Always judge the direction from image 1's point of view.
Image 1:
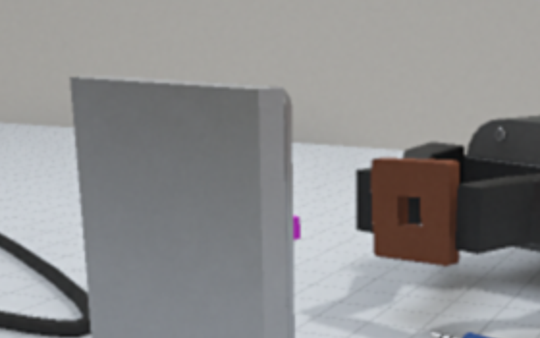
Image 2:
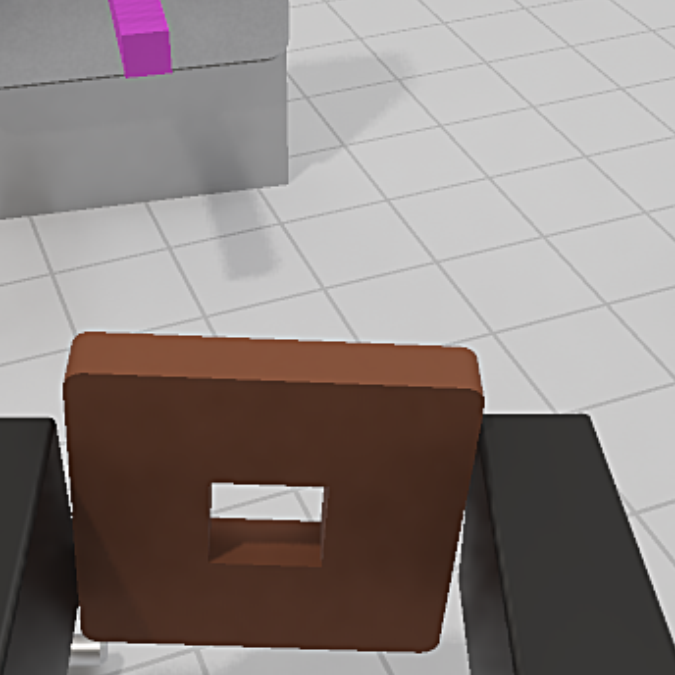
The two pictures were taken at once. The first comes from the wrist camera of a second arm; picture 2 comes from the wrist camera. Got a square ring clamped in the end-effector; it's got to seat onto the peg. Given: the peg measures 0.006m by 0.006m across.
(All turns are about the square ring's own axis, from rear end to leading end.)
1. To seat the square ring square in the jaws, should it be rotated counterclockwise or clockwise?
Clockwise
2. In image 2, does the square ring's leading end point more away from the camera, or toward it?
Away
